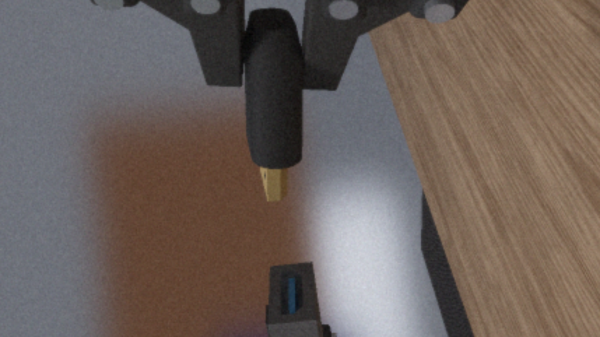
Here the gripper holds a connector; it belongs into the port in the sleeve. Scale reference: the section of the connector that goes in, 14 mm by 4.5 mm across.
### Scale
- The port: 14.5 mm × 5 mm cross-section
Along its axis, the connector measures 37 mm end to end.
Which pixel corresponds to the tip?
(273, 184)
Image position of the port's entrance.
(291, 291)
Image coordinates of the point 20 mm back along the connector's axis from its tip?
(273, 99)
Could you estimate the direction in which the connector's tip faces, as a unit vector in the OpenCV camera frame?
[0.01, 0.88, 0.47]
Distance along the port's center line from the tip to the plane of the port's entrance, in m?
0.024 m
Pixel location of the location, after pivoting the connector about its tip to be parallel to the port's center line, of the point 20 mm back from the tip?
(259, 100)
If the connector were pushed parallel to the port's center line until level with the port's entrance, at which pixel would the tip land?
(288, 270)
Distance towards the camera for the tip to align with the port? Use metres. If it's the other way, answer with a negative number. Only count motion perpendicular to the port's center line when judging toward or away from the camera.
+0.007
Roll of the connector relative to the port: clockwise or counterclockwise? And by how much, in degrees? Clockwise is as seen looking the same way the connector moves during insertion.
8° counterclockwise
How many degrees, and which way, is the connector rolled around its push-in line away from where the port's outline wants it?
8° counterclockwise.
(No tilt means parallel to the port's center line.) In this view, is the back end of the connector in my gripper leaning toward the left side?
No
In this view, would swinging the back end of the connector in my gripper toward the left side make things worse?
No
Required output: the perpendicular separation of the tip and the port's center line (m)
0.007
